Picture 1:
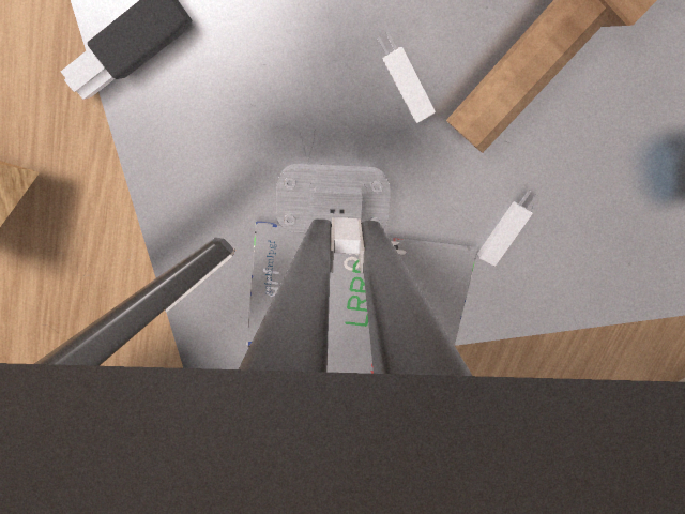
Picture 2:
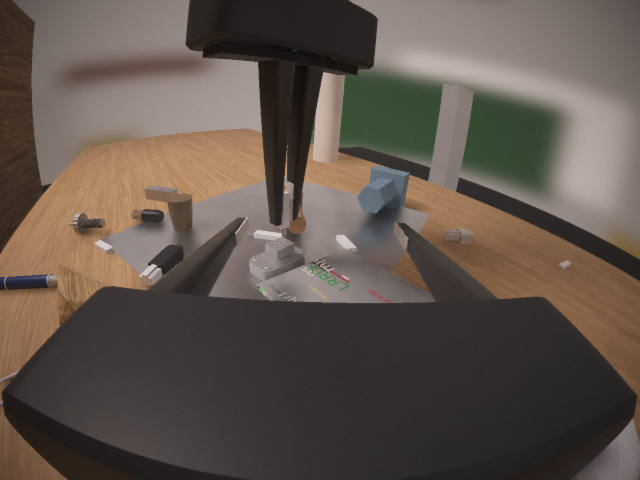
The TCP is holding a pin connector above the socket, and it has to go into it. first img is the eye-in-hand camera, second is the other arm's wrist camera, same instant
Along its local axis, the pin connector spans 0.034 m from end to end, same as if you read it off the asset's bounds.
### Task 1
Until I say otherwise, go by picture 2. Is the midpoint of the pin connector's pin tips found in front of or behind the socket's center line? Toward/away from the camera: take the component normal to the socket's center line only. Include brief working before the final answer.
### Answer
Picture 2: tip at (284, 236), socket at (280, 243)
Picture 1: tip at (345, 219), socket at (337, 211)
Let g be the gap along the axis, d the offset away from picture 2's camera, and s the offset to the right in picture 2
s ≈ 2.8 mm
In picture 2 it looks 5.8 mm out along the axis: 0.89 g + 0.47 d = 5.8
In picture 1 it looks 2.7 mm out along the axis: 0.3 g - 0.68 d + 0.67 s = 2.7
Solving: g = 5.8 mm, d = 1.3 mm
Answer: behind
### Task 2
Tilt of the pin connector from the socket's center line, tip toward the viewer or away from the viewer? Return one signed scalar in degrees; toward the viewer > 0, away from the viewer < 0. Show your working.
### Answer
If it were straight, the pin connector would be seen about 64° from end-on
It's seen about 67° from end-on
Its rear end leans 67 - 64 = 3° away from the viewer, so its tip points toward the viewer
Answer: 3
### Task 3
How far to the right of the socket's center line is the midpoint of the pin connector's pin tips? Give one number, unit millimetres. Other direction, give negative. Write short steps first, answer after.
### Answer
Tip at (284, 236), socket at (280, 243)
Gap along the axis ≈ 5.9 mm
Pushed straight in, it lands at (283, 242)
Its miss has a component of 3.7 px to the right
Scale that way ≈ 1.29 px/mm
Offset = 3.7 / 1.29 = 2.9 mm
Answer: 2.9
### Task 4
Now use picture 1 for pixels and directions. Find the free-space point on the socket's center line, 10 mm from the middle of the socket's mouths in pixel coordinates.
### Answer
(337, 219)
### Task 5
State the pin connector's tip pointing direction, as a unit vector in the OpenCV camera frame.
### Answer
[-0.01, -0.32, 0.95]
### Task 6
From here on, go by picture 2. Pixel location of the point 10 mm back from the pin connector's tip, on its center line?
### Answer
(283, 223)
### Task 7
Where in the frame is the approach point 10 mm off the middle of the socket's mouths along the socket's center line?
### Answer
(280, 231)
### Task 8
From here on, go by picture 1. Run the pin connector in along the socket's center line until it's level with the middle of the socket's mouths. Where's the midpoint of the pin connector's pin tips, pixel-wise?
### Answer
(345, 214)
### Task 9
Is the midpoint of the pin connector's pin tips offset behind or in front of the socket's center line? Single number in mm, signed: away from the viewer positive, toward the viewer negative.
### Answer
1.1
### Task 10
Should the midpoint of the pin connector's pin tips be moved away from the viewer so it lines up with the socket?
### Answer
no
